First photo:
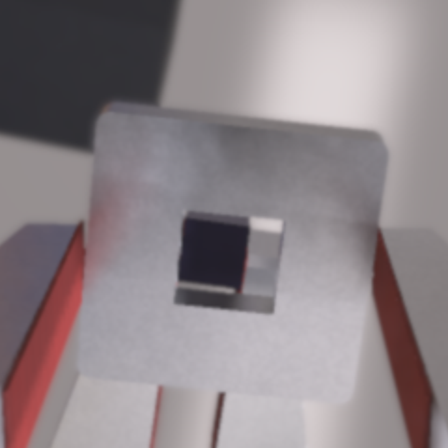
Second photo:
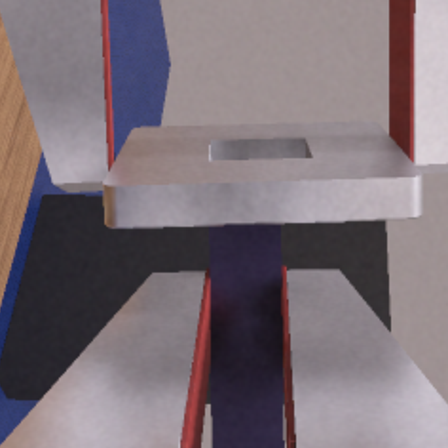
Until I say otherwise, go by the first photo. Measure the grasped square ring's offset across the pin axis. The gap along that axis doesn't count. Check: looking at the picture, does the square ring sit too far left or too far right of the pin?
Too far right

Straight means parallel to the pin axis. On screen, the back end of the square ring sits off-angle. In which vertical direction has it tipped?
Down

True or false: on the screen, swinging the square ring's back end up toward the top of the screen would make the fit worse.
False

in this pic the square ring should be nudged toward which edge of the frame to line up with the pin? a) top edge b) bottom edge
b

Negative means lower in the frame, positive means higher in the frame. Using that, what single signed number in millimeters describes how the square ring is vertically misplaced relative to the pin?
+1.9 mm

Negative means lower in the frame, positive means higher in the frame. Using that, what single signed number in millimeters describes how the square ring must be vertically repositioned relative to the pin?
-1.9 mm

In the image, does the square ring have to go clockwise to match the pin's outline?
Yes.

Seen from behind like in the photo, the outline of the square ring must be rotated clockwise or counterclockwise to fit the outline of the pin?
clockwise

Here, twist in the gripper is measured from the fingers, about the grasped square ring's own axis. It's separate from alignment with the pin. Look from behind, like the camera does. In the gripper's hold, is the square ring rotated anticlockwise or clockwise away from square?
It's rotated clockwise by 5.8 degrees.

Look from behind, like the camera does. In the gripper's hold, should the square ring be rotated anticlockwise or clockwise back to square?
It should be rotated anticlockwise by 5.8 degrees.

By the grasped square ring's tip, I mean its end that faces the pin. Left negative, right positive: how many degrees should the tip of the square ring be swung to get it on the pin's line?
-1.9°

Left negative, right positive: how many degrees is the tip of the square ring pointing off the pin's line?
1.9°
